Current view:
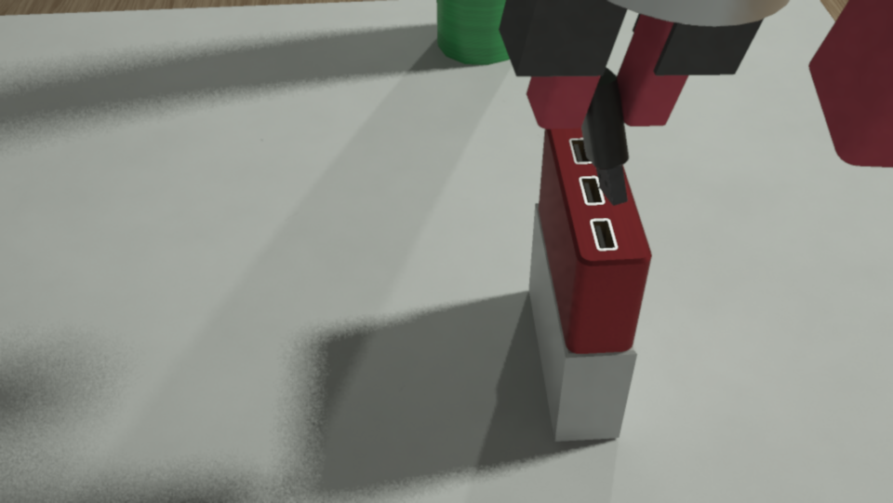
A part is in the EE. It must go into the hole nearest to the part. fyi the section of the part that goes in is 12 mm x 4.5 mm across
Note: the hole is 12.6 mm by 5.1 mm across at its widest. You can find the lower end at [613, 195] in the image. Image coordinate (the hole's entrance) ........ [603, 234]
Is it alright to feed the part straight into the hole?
No. Swing the part's top 15.3° right and 9.6° closer to the camera, pivoting on its lower end. Roll it 8.8° clockwise, as seen from its top. Move the part 1.1 mm left and 3.2 mm farther from the camera. Then push it straight in.
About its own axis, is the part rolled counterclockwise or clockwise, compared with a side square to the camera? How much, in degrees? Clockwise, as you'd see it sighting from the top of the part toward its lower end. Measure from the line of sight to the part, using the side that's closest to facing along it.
counterclockwise, 15.4°
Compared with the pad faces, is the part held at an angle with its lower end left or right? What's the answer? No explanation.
right
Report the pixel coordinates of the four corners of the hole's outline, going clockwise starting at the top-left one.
[591, 220], [608, 220], [616, 248], [599, 249]
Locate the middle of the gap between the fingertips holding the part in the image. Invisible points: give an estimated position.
[596, 108]
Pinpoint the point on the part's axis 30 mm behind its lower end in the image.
[598, 98]
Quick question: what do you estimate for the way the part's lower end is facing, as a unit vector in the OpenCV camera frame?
[0.23, 0.83, 0.51]
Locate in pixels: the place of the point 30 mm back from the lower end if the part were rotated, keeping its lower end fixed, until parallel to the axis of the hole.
[627, 108]
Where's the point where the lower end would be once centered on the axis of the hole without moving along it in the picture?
[610, 187]
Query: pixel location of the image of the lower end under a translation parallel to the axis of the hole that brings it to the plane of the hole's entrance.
[606, 242]
